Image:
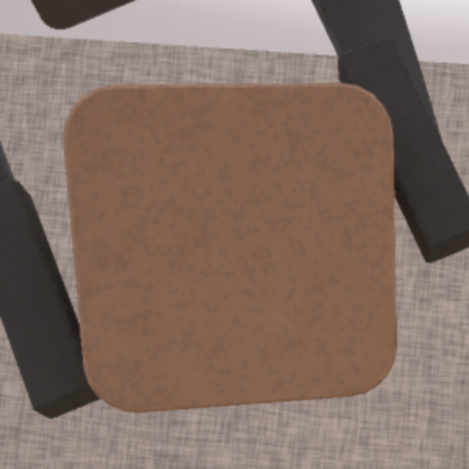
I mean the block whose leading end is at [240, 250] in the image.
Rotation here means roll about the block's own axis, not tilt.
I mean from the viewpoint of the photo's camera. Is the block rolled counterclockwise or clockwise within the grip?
clockwise
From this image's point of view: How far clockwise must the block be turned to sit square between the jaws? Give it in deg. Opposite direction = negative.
-19
